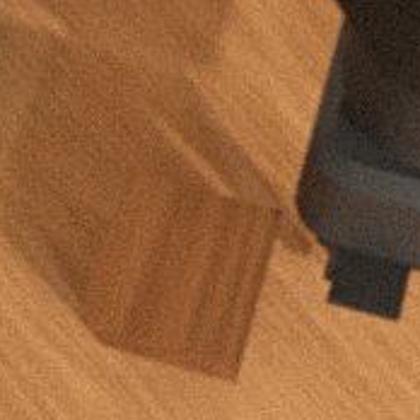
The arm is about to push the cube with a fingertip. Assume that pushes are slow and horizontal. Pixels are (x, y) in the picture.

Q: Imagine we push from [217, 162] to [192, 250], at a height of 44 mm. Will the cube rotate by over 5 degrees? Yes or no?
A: No
